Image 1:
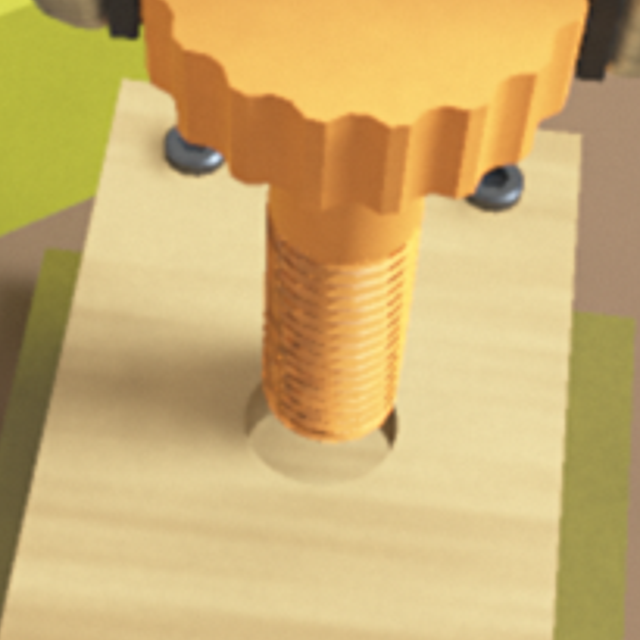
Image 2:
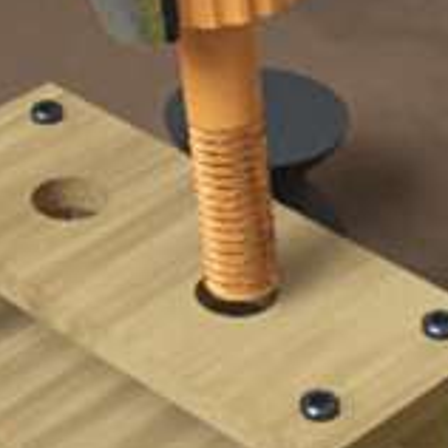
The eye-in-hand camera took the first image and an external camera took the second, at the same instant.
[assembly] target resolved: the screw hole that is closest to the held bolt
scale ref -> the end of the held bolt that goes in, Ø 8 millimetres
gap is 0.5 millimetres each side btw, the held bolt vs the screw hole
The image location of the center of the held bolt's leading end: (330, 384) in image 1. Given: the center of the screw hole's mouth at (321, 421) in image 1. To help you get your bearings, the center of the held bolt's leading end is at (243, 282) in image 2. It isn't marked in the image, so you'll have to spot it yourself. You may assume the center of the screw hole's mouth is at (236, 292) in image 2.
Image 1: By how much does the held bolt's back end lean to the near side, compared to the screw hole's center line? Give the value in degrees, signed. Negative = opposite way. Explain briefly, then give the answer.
Lower end at (330, 384)
30 mm back along its center line: (355, 80)
If it were straight, that would be at (363, 7)
The difference has a component of 68.7 px to the near side
At about 15.61 px/mm, that's 68.7 / 15.61 = 4.4 mm
Its back end leans asin(4.4 / 30) = 8° that way, so its lower end points to the far side
Answer: 8
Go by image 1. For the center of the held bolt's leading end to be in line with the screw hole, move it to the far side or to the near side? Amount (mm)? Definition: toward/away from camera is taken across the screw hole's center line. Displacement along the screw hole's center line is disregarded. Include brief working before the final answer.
Image 1: lower end at (330, 384), screw hole at (321, 421)
Image 2: lower end at (243, 282), screw hole at (236, 292)
Let g be the gap along the axis, d the offset away from image 1's camera, and s the offset to the right in image 1
s ≈ 0.3 mm
In image 1 it looks 2.2 mm out along the axis: 0.57 g + 0.82 d = 2.2
In image 2 it looks 1.0 mm out along the axis: 0.81 g - 0.38 d - 0.45 s = 1.0
Solving: g = 2.0 mm, d = 1.3 mm
Answer: 1.3 mm to the near side
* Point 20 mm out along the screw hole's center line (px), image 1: (340, 195)
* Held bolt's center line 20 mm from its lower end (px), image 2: (224, 112)
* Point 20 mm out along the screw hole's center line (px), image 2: (238, 132)
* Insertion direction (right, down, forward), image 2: [0.03, 0.87, 0.48]
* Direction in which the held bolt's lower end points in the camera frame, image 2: [0.13, 0.91, 0.39]
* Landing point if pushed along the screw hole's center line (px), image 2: (243, 298)
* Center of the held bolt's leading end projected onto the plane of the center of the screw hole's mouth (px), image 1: (328, 404)
